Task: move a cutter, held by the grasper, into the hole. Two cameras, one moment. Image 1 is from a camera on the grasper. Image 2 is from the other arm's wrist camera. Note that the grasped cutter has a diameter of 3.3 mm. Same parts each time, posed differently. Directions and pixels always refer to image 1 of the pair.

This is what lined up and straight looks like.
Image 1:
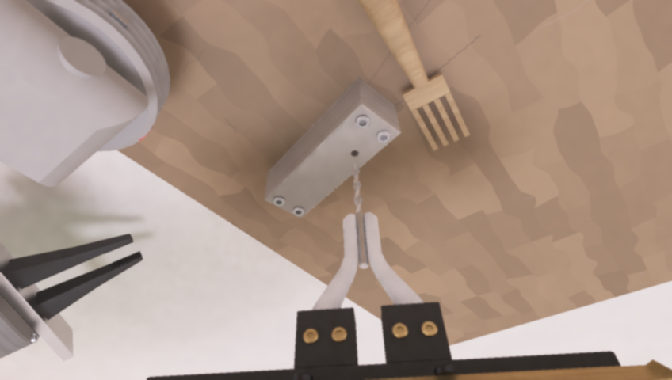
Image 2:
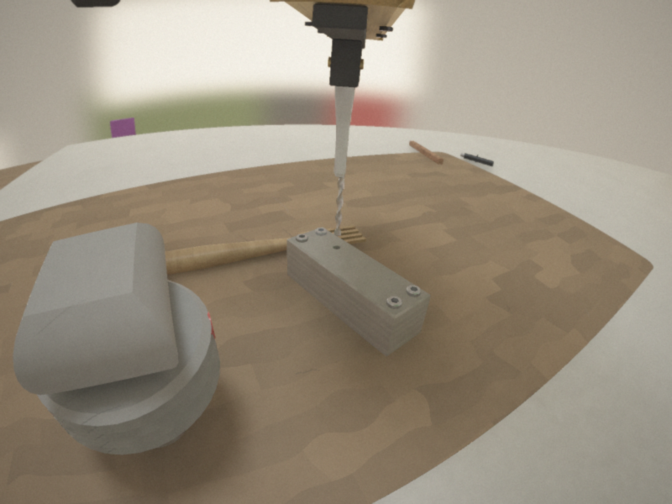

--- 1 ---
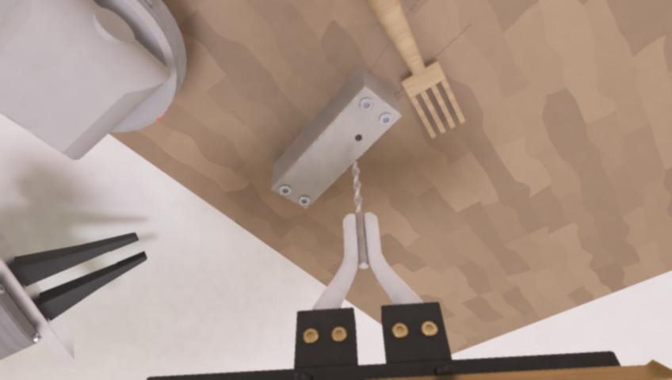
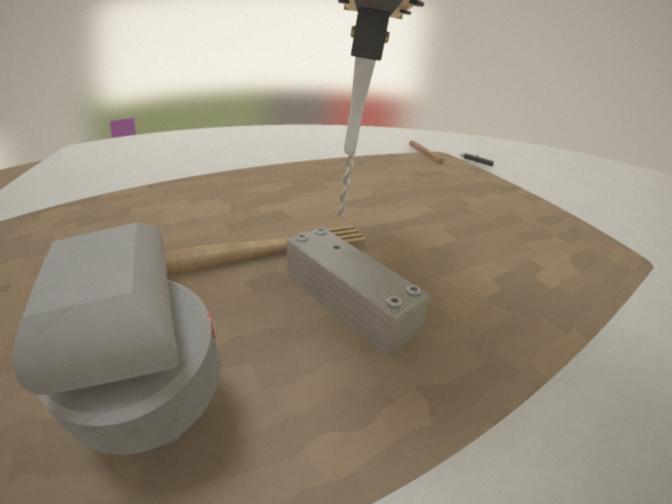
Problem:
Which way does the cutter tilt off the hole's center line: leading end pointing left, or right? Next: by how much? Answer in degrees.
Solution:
right, 3°

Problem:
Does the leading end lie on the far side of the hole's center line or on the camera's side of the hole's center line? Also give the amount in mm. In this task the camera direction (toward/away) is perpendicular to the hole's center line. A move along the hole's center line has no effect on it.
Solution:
far side, 1 mm

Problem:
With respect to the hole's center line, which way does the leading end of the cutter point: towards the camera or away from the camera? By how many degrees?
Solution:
towards, 5°
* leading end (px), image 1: x=355, y=163
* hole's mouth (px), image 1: x=358, y=138
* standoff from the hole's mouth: 19 mm

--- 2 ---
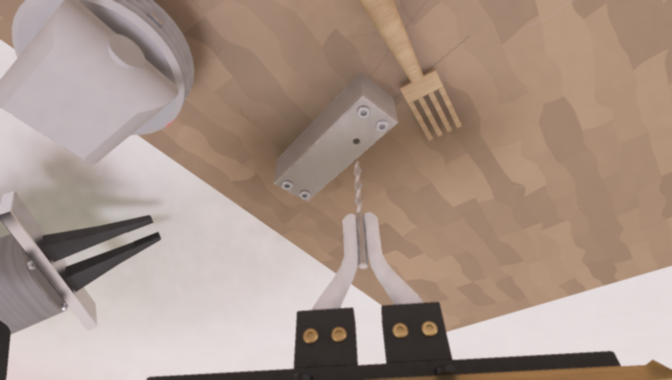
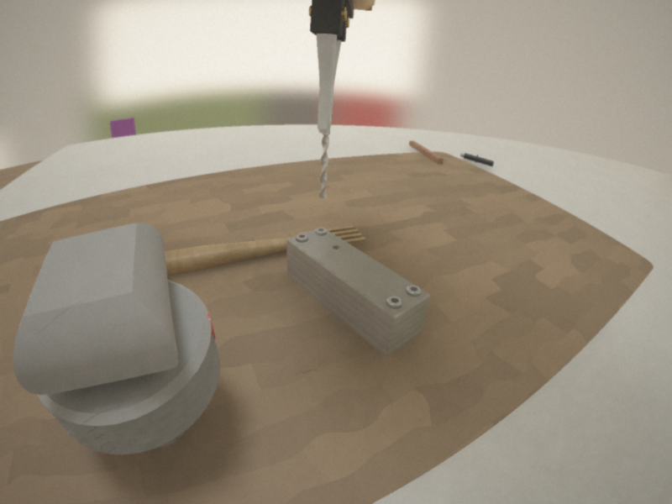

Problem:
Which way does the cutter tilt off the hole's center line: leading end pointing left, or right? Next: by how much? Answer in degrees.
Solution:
0°

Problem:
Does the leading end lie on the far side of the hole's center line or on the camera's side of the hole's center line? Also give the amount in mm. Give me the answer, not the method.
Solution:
camera's side, 8 mm

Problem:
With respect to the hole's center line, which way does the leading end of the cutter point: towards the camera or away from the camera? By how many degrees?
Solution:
0°
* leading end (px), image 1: x=357, y=163
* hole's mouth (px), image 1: x=356, y=141
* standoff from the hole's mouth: 25 mm

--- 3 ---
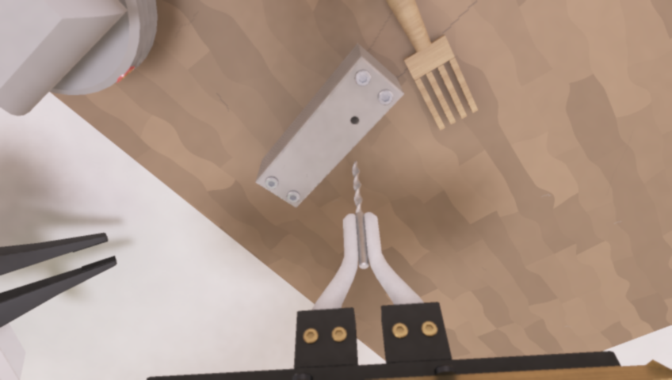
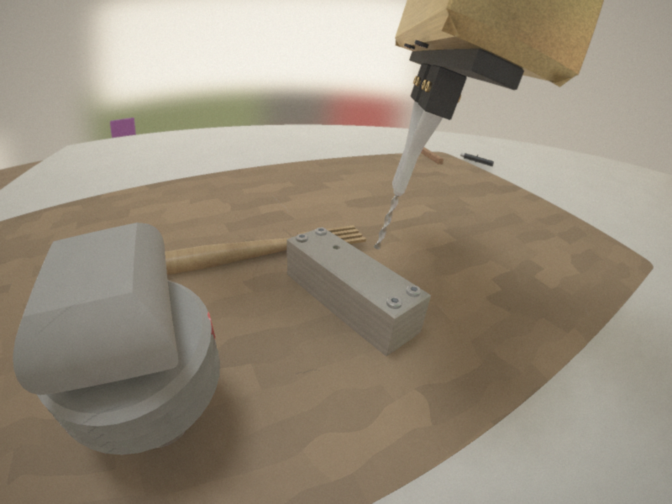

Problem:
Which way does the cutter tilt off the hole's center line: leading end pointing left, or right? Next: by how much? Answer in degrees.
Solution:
right, 2°

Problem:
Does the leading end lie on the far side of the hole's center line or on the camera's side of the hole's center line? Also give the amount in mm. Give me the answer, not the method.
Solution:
far side, 19 mm

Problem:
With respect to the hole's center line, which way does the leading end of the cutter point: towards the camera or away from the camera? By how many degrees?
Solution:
towards, 12°
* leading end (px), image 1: x=355, y=163
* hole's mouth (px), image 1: x=354, y=120
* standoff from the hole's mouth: 2 mm

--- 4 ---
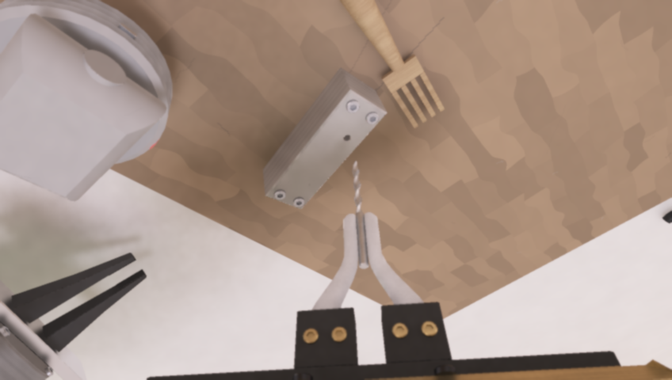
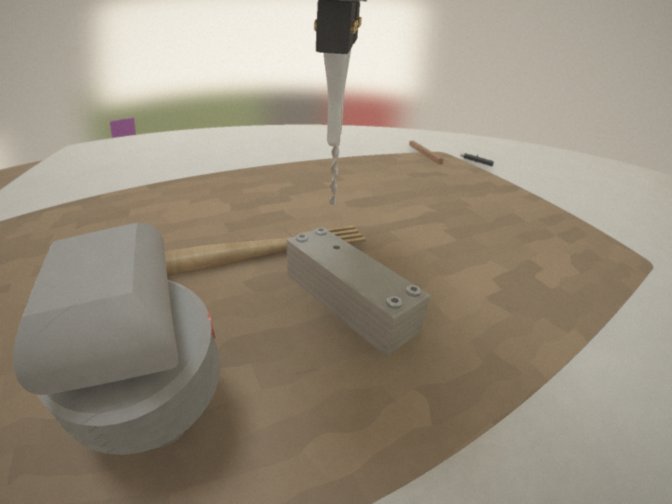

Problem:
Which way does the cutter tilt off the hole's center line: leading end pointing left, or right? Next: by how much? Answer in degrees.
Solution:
right, 10°

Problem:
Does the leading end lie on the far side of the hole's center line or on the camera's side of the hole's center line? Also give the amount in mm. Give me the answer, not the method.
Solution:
camera's side, 3 mm
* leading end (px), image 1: x=355, y=163
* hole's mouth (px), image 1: x=347, y=138
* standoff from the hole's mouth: 23 mm
